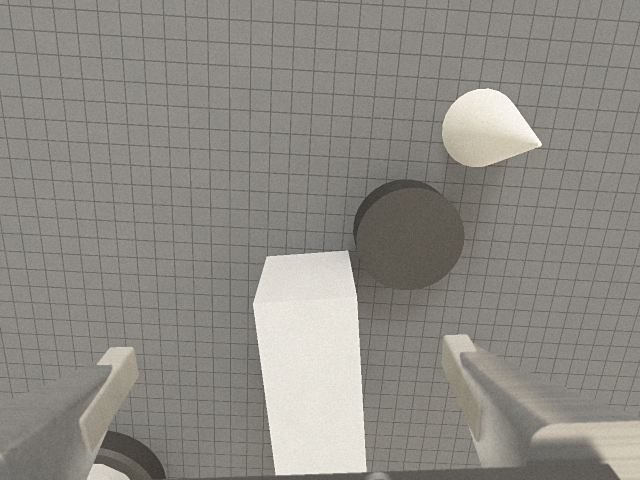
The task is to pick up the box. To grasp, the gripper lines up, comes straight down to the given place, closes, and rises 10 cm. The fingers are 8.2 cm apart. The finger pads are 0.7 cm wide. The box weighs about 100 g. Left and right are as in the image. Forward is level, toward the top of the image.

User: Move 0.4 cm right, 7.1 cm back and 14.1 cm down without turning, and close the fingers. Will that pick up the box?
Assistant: Yes

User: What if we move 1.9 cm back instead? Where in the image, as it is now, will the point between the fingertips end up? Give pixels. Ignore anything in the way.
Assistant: [290, 415]

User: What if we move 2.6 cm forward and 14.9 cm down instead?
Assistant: [303, 168]

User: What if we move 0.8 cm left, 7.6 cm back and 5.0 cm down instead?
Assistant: [280, 447]

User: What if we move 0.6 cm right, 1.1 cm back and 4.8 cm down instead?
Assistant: [313, 310]

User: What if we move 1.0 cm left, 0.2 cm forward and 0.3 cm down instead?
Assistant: [252, 342]

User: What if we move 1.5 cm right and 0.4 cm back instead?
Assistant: [345, 367]

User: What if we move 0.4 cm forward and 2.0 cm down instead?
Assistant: [292, 309]
